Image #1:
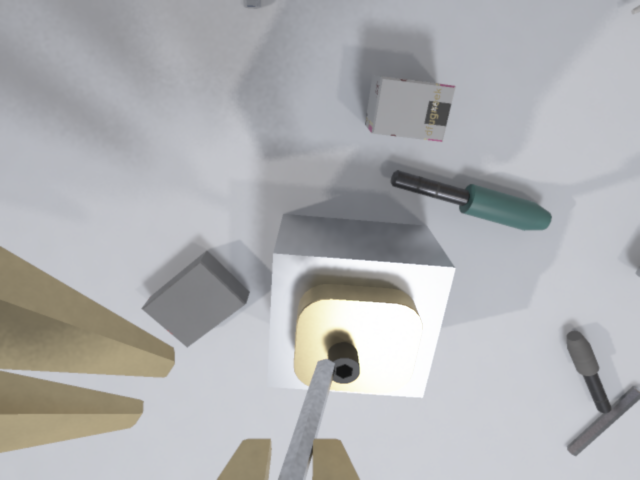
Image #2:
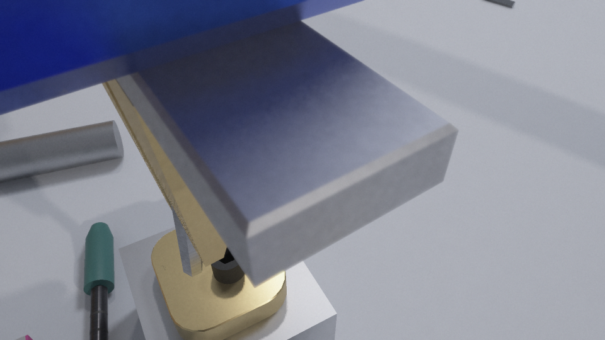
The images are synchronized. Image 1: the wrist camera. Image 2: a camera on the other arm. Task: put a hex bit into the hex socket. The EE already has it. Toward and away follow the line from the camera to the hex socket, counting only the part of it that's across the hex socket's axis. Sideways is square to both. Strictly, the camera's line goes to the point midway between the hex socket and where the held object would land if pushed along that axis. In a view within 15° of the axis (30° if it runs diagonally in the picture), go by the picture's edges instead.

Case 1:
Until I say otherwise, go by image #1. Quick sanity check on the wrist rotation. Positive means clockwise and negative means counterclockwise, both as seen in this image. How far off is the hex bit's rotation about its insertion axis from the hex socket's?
-5°

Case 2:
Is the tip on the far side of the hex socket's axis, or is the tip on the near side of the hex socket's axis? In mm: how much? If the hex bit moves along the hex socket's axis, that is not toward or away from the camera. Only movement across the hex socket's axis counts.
near side, 11.7 mm

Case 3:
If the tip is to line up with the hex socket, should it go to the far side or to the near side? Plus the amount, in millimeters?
far side, 11.7 mm

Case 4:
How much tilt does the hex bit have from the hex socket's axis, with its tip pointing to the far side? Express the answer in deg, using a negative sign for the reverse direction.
-1

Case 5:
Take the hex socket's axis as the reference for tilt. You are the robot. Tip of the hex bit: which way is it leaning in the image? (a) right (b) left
a
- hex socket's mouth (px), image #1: (344, 371)
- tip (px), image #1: (326, 365)
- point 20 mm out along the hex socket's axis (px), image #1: (348, 424)
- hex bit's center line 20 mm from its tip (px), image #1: (308, 425)
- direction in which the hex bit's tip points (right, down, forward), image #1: [0.22, -0.42, 0.88]
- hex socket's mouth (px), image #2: (226, 255)
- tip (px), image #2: (193, 267)
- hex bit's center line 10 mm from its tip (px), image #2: (191, 251)
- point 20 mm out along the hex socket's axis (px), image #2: (217, 213)
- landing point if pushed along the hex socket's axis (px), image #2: (199, 287)
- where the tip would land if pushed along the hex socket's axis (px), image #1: (325, 341)

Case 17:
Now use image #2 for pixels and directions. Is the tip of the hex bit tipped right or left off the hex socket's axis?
left

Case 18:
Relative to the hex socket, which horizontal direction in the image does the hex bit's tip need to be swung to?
Right
